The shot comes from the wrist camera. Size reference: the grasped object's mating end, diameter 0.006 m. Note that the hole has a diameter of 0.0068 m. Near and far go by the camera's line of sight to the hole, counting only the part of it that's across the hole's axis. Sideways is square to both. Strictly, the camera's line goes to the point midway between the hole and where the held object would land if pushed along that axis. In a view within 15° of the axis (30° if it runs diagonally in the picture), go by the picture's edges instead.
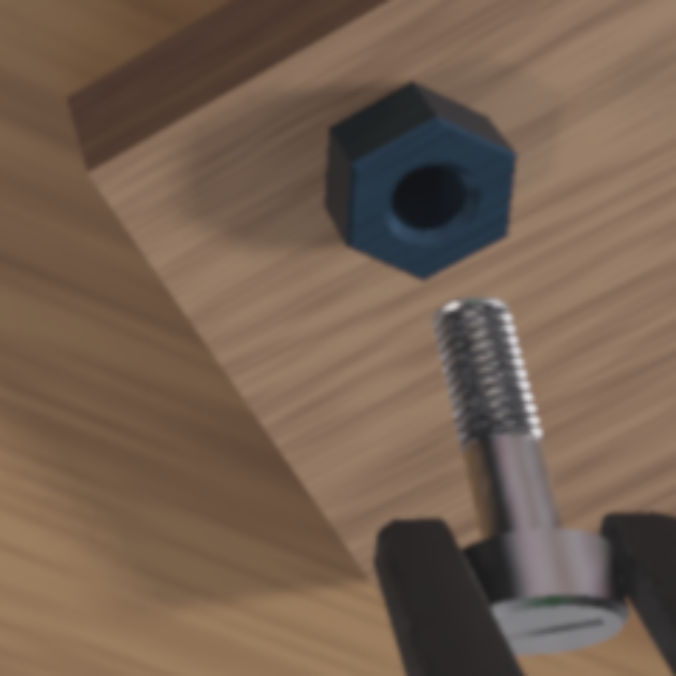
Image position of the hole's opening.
(431, 203)
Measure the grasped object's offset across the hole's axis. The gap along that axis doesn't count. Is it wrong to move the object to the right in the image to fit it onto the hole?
No
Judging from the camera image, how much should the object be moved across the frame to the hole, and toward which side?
2.2 mm toward the right
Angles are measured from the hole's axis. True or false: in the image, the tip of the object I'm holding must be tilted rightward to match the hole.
False
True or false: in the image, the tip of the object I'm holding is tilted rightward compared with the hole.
True
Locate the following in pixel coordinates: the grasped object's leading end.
(469, 313)
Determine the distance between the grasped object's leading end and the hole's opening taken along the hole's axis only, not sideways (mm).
17.1
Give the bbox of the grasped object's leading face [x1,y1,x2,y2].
[432, 295, 507, 330]
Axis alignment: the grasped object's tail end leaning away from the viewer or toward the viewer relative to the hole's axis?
Away
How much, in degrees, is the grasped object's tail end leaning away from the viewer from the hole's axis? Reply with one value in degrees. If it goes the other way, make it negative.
23
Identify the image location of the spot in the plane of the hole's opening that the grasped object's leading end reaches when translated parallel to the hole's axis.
(403, 205)
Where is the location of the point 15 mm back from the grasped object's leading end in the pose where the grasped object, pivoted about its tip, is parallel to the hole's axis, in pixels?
(542, 431)
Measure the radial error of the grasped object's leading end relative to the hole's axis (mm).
2.6
